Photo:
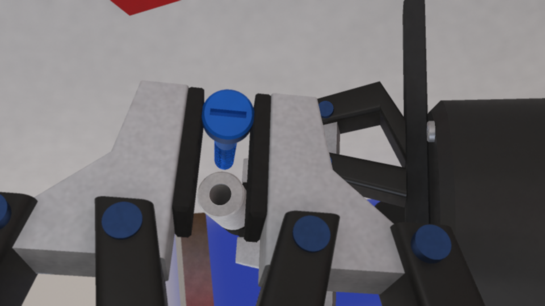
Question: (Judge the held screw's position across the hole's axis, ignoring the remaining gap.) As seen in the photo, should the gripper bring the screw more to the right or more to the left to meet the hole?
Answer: It should bring it more to the left.
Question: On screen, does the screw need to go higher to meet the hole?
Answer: No
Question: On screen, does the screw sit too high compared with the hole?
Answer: Yes
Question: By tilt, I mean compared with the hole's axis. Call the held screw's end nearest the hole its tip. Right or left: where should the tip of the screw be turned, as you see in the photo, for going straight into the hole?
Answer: right
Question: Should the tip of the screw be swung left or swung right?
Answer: It should be swung right.
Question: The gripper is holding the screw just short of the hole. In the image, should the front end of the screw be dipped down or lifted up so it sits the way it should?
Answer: down
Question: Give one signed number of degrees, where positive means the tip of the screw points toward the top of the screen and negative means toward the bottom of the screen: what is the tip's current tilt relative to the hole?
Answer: 3
